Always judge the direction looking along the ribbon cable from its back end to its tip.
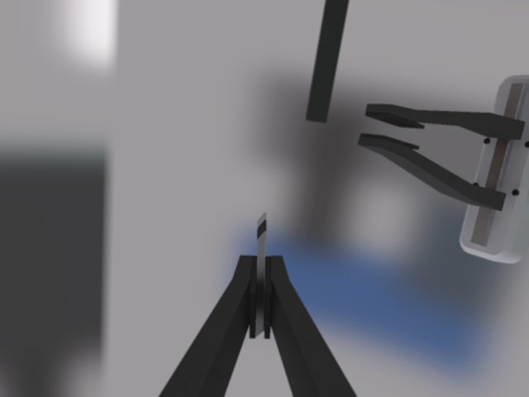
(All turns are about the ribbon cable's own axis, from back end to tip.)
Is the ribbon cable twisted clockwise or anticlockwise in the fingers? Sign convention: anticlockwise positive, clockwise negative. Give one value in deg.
-24
